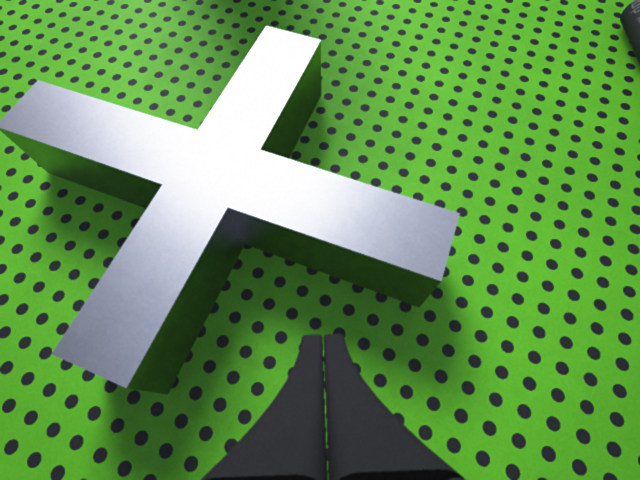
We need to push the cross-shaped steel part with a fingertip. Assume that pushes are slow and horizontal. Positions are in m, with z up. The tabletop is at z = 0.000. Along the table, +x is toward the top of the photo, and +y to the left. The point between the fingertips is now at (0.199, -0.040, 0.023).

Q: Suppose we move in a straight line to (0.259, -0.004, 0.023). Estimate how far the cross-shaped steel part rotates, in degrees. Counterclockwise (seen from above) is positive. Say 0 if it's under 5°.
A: 0

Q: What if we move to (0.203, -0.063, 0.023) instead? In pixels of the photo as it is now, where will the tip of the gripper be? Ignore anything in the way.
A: (409, 340)

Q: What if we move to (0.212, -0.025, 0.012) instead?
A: (277, 319)

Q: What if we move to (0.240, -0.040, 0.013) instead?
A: (323, 234)

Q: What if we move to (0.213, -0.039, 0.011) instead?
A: (322, 317)

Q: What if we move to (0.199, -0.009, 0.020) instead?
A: (213, 359)
